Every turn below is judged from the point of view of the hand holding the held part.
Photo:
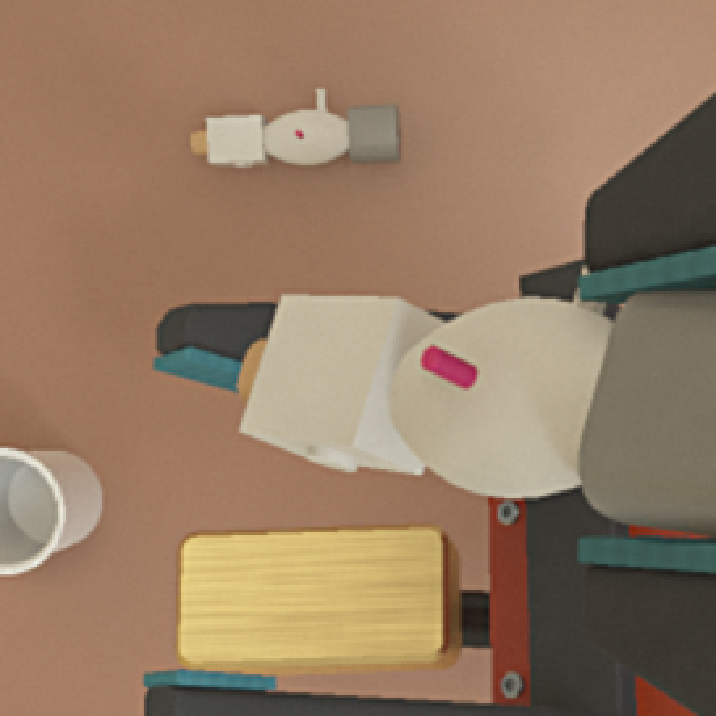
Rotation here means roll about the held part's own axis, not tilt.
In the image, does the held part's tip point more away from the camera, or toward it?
away
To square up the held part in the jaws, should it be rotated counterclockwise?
yes
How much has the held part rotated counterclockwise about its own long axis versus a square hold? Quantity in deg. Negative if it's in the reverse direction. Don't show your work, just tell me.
-17
